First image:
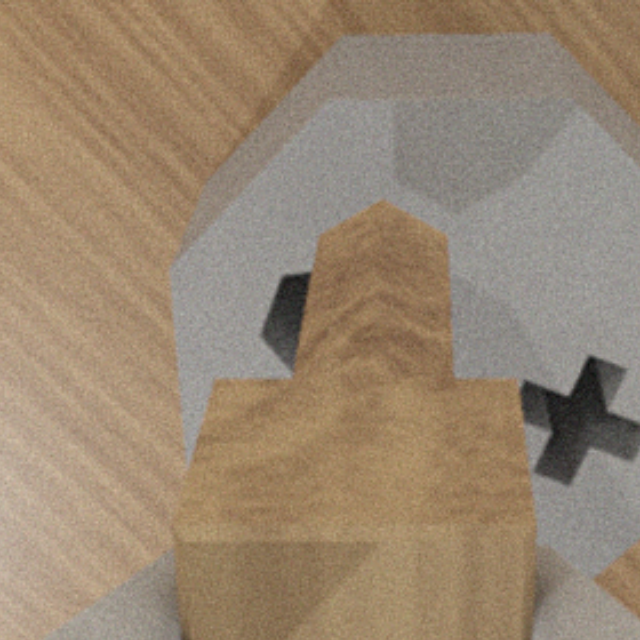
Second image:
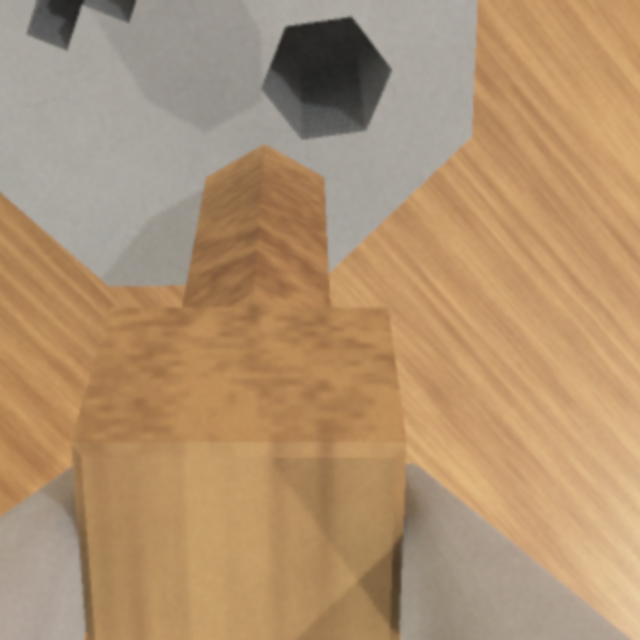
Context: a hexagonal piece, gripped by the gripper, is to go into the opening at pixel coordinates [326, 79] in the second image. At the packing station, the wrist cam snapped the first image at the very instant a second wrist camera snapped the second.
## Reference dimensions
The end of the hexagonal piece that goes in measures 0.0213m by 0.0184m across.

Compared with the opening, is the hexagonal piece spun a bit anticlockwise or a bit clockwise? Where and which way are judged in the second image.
anticlockwise
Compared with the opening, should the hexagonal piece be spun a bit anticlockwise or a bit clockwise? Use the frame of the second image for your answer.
clockwise
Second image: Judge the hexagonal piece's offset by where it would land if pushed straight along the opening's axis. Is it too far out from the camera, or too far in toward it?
Too far out from the camera, 16 mm.
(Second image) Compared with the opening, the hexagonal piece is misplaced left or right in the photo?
Left
